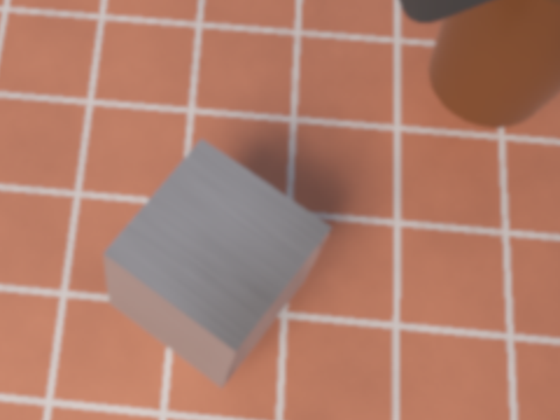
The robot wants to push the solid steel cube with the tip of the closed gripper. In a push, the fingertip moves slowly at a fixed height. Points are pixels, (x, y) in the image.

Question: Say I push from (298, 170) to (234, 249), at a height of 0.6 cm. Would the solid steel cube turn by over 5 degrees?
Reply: No
